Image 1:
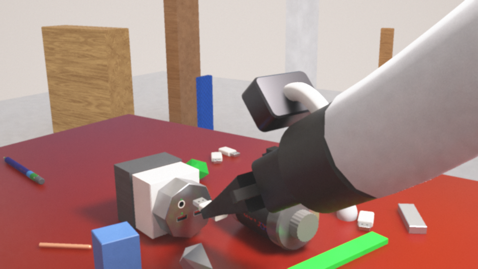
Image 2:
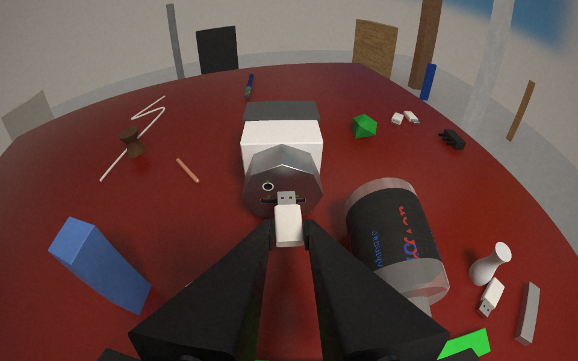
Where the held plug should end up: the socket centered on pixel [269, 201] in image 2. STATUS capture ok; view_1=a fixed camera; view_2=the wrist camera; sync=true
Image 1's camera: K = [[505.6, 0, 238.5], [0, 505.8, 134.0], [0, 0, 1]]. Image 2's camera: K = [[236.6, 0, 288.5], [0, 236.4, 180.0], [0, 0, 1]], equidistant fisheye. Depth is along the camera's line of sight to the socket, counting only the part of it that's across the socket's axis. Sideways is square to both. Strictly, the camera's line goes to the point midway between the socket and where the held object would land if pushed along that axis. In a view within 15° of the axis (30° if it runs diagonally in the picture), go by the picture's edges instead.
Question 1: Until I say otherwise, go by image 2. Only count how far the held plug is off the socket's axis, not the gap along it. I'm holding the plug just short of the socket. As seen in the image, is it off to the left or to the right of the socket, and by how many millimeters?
To the right, 12.0 mm
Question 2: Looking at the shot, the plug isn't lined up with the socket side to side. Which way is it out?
Right
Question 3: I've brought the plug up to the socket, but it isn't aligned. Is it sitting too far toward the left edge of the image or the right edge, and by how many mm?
The right edge, 12.0 mm
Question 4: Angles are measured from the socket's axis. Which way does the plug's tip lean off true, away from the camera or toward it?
Toward
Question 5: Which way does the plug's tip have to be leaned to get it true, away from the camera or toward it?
Away
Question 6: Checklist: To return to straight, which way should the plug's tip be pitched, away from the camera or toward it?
The tip should be pitched 6° away from the camera.
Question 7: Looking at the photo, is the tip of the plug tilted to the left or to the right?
To the left.
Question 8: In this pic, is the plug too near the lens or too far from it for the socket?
Too near
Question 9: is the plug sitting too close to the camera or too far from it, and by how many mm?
too close to the camera, 19.5 mm
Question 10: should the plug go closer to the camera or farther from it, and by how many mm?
farther from the camera, 19.5 mm
